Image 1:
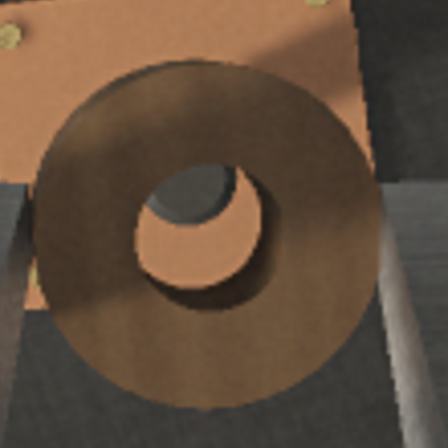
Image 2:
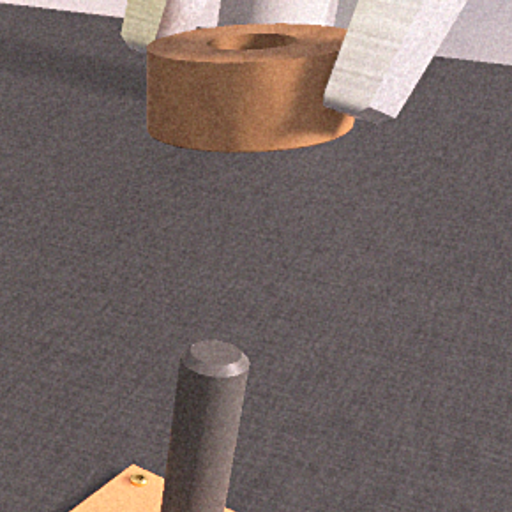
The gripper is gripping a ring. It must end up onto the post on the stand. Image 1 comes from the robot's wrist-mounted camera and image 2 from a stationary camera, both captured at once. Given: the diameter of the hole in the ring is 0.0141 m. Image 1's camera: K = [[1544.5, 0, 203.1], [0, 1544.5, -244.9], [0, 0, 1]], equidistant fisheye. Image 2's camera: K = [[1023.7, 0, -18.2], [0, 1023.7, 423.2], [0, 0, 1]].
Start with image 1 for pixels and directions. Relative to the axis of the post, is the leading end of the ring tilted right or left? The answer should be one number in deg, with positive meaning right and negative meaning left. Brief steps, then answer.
Leading end at (192, 220)
10 mm back along its center line: (206, 233)
If it were straight, that would be at (195, 236)
The difference has a component of 11.1 px right
At about 10.54 px/mm, that's 11.1 / 10.54 = 1.1 mm
Its rear end leans asin(1.1 / 10) = 6° that way, so its leading end points left
Final answer: -6

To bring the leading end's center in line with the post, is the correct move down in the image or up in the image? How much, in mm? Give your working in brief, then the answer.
Leading end at (192, 220), post at (187, 179)
Gap along the axis ≈ 43.6 mm
Pushed straight on, it lands at (183, 168)
Its miss has a component of 11.0 px up in the image
Scale that way ≈ 7.59 px/mm
Offset = 11.0 / 7.59 = 1.4 mm
Final answer: down, 1.4 mm

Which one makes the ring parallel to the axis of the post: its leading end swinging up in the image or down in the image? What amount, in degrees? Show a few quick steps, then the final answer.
Leading end at (192, 220)
10 mm back along its center line: (206, 233)
If it were straight, that would be at (195, 236)
The difference has a component of 2.5 px up in the image
At about 10.23 px/mm, that's 2.5 / 10.23 = 0.2 mm
Its rear end leans asin(0.2 / 10) = 1° that way, so its leading end points down in the image
Final answer: up, 1°

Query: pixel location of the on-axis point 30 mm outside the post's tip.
(194, 214)

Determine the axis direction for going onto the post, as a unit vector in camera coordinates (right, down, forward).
[-0.03, 0.14, 0.99]

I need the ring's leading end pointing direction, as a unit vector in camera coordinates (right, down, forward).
[-0.14, 0.17, 0.98]

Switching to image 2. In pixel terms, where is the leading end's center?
(247, 126)

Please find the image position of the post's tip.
(215, 352)

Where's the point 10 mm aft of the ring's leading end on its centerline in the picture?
(250, 63)

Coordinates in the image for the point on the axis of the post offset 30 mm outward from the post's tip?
(238, 201)

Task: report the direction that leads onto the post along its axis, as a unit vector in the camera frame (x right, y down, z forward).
[-0.01, 0.84, 0.55]

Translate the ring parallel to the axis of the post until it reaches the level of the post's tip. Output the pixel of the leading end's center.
(213, 355)

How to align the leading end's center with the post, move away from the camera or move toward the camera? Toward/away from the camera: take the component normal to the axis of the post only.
away

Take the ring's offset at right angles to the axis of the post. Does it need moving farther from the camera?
Yes.

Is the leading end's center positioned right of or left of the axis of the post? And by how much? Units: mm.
left, 0.4 mm

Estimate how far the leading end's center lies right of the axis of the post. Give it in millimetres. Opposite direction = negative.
-0.4
